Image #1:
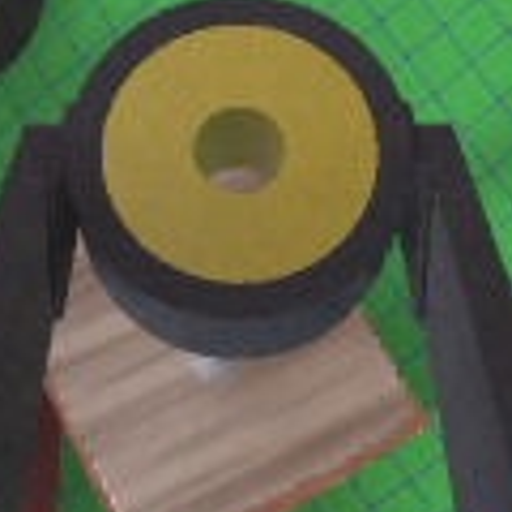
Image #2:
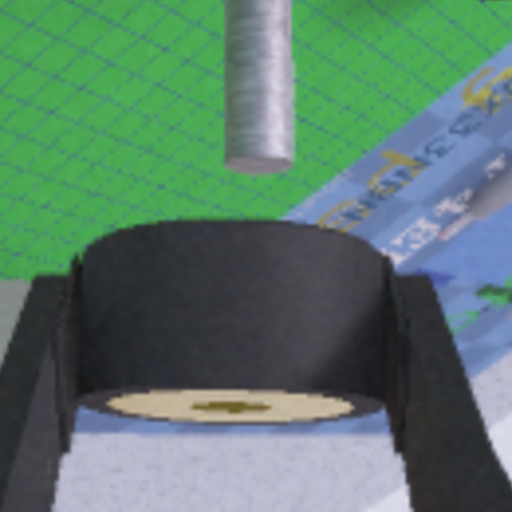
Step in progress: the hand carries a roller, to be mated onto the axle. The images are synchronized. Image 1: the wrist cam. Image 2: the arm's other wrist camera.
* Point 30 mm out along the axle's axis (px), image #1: [206, 148]
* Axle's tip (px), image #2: [259, 165]
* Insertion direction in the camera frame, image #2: [0.00, -0.94, 0.33]
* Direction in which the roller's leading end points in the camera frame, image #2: [0.02, -0.94, 0.35]
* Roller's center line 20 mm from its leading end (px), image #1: [239, 150]
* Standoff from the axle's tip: 13 mm
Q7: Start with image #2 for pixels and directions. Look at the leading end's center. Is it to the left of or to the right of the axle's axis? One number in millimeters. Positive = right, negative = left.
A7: -4
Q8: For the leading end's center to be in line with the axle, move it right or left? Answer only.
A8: Right
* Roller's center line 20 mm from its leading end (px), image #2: [230, 406]
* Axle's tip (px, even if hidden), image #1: [210, 233]
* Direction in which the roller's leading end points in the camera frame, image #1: [-0.02, 0.50, 0.87]
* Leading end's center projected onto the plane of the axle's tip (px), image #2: [233, 162]
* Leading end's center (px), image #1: [237, 207]
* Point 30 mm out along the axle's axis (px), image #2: [260, 384]
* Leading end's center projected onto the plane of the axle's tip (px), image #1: [237, 241]
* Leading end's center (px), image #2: [233, 256]
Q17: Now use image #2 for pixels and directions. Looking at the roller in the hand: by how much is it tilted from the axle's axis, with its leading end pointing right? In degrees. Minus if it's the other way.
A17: +1
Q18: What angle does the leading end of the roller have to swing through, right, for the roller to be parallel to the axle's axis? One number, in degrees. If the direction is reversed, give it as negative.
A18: -1
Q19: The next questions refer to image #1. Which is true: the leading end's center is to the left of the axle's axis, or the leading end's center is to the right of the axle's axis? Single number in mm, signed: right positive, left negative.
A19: +4
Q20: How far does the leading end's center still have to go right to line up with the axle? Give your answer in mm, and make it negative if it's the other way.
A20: -4
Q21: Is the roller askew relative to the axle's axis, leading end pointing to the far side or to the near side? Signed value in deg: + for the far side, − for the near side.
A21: +1
